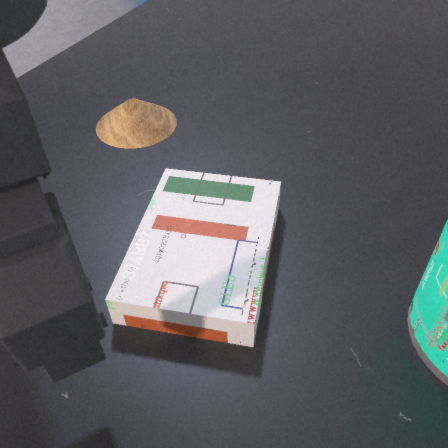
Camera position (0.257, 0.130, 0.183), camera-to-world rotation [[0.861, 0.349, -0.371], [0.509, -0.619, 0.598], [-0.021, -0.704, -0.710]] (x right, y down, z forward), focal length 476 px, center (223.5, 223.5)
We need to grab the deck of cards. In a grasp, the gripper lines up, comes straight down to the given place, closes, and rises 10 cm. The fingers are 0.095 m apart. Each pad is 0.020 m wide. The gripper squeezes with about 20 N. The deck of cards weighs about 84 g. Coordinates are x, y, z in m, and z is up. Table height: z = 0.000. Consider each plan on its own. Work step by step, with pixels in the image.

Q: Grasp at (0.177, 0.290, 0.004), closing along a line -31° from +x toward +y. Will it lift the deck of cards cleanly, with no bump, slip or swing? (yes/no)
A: Open fingertips: (212, 173) and (306, 284)
Their height above the table: 0.004 m
Way in: clear.
The fingers overlap it by 0.014 m from their tips.
They meet a corner or a slope.
That's too steep for friction to hold.
Answer: no

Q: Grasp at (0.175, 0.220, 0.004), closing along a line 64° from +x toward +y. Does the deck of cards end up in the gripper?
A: Open fingertips: (75, 372) and (263, 269)
Their height above the table: 0.004 m
Way in: a finger hits the deck of cards at (252, 239).
Answer: No

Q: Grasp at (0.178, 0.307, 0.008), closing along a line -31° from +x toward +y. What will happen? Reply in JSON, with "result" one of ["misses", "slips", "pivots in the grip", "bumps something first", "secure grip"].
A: Open fingertips: (229, 153) and (324, 256)
Their height above the table: 0.008 m
Way in: clear.
The fingers overlap it by 0.010 m from their tips.
They meet a corner or a slope.
That's too steep for friction to hold.
Answer: {"result": "slips"}
